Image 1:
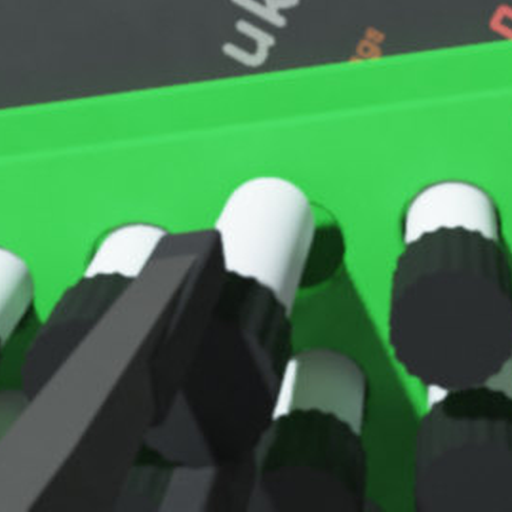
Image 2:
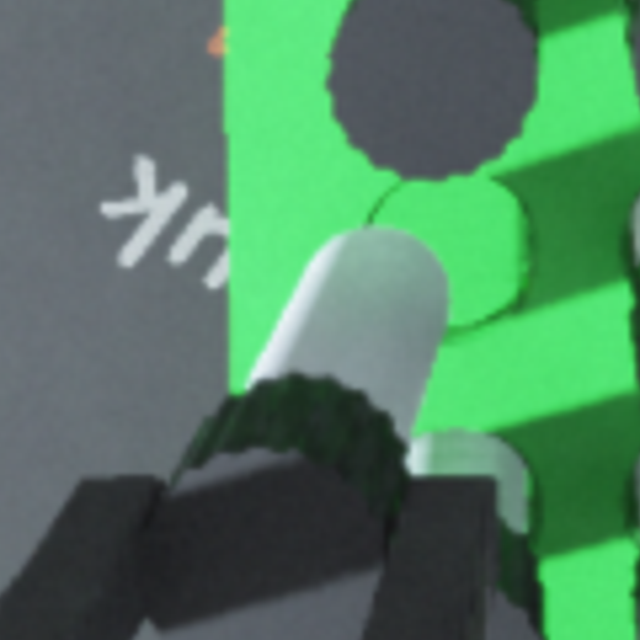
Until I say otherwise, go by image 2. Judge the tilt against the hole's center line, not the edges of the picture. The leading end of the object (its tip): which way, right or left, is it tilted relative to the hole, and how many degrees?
Right, 5°
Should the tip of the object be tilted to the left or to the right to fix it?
The tip should be tilted to the left.
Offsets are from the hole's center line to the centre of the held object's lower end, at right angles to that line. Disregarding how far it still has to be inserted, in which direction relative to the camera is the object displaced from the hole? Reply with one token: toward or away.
away
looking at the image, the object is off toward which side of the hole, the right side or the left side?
the left side
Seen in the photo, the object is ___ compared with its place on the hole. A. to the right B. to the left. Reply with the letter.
B
